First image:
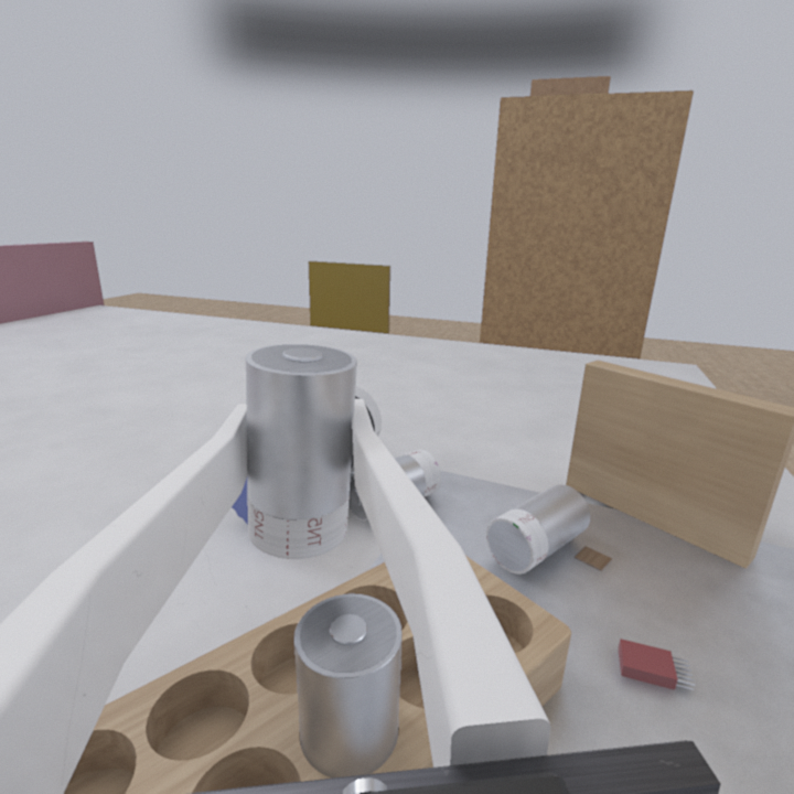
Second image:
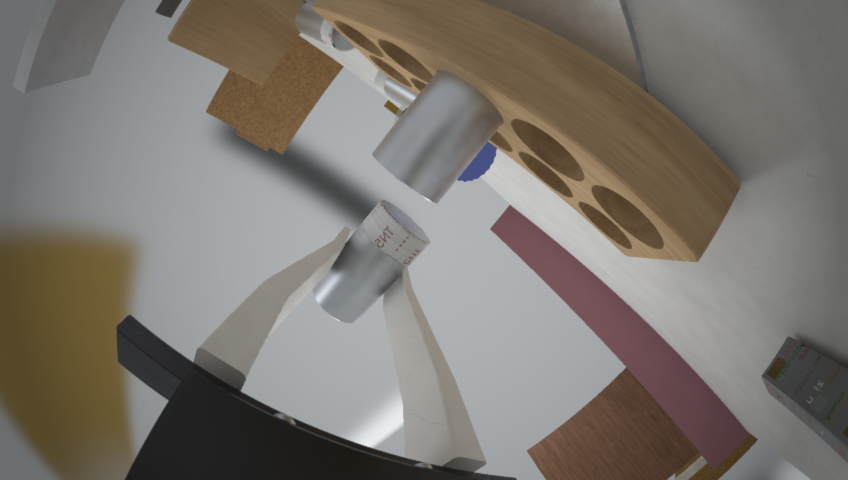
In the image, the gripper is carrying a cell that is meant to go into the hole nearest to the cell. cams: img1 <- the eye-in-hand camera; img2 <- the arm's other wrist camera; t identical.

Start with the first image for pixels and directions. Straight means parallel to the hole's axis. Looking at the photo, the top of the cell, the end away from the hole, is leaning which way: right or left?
right
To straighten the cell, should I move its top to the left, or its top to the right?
Top to the left
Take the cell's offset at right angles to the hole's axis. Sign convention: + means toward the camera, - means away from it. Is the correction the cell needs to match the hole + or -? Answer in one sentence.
The correction is -.
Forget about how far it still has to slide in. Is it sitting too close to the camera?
Yes
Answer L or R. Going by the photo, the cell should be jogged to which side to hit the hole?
L
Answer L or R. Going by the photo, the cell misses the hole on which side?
R
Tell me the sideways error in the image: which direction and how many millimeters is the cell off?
Right, 3.6 mm
